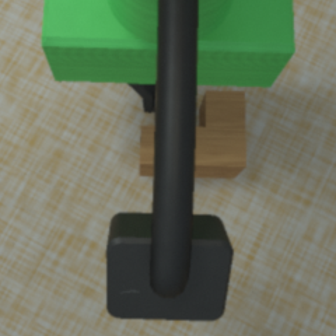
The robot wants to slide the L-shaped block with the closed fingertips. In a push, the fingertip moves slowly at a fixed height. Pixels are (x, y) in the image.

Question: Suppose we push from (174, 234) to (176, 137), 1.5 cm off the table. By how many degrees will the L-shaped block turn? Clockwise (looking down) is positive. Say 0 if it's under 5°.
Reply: 24
